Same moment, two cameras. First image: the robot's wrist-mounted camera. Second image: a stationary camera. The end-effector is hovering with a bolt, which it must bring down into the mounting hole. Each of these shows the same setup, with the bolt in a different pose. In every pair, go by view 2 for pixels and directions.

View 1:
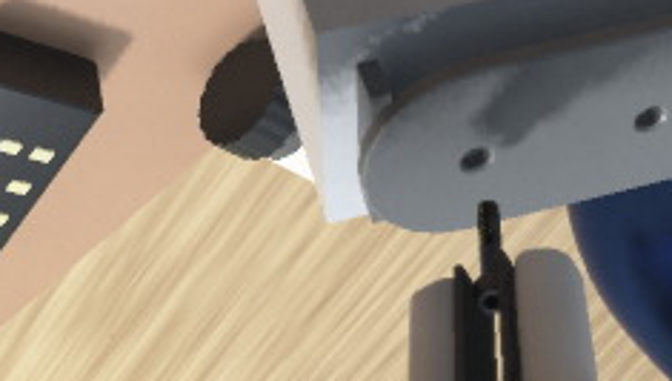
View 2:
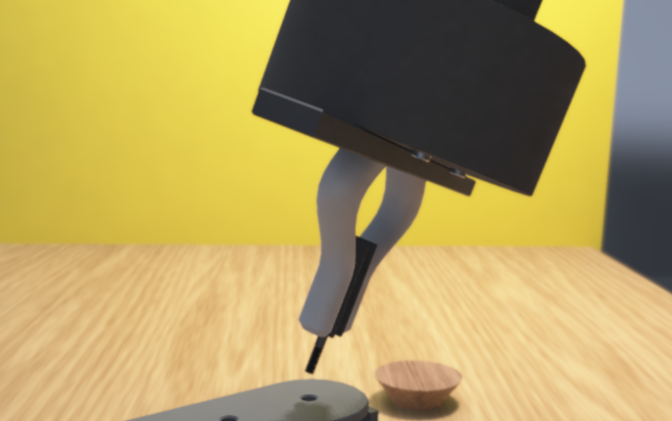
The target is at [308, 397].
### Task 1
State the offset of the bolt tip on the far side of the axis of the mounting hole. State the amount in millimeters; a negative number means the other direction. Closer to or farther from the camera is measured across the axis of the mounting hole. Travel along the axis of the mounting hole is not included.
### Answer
1.6
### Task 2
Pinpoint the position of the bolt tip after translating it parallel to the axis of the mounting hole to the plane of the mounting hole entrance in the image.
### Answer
[308, 395]

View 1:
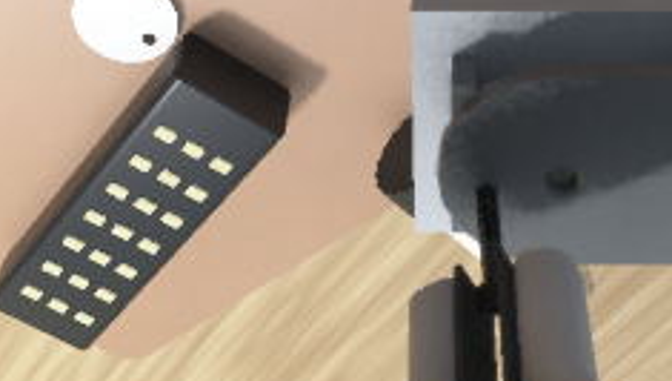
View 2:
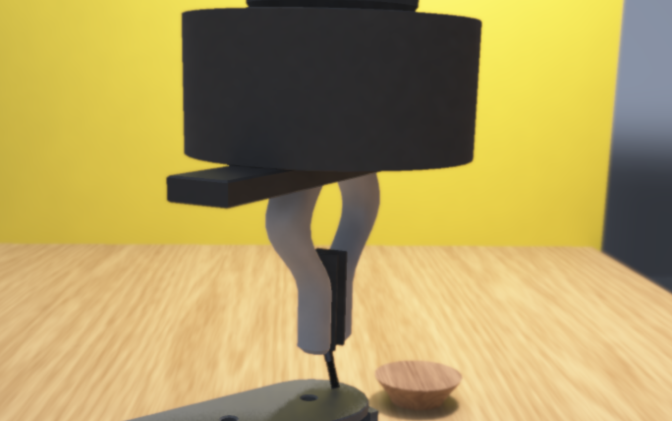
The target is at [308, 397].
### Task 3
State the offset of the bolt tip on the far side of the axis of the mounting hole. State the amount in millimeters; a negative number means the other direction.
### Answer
6.3
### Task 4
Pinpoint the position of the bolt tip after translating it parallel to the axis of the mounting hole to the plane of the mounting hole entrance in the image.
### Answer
[335, 389]

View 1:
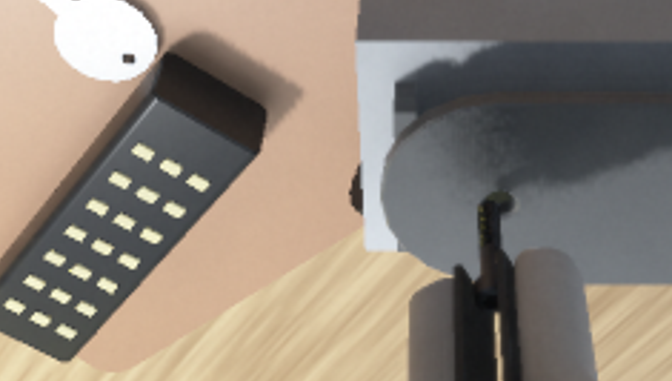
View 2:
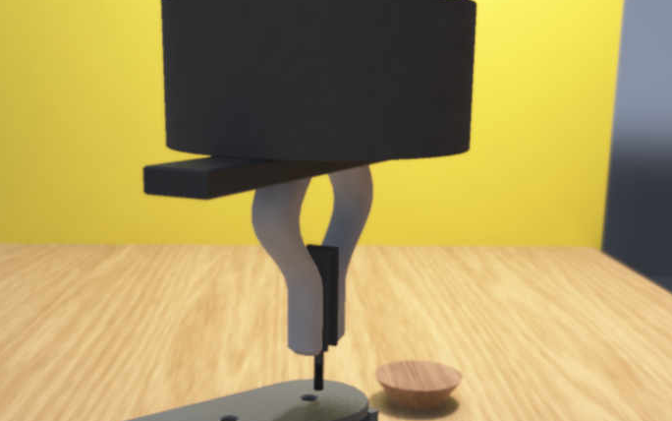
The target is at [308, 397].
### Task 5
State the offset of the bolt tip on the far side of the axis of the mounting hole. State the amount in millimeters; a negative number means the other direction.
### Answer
-0.7
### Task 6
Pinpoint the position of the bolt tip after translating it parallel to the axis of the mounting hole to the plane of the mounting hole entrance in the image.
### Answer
[318, 398]
